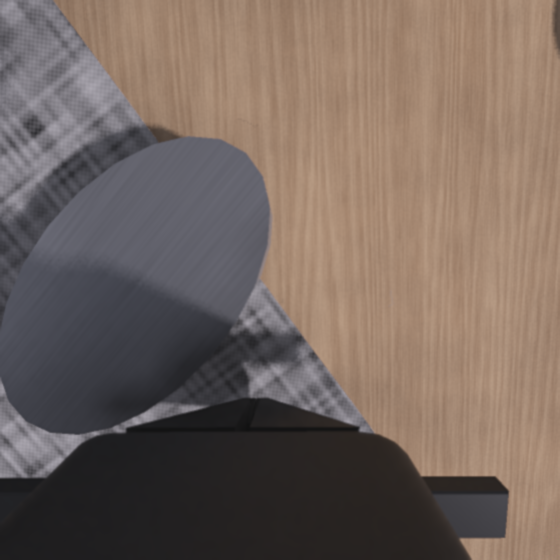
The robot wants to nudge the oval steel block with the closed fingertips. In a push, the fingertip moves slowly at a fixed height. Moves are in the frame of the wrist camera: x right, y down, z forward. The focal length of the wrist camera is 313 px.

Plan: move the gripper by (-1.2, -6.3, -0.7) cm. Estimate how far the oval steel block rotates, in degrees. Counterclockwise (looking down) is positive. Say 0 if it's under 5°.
36
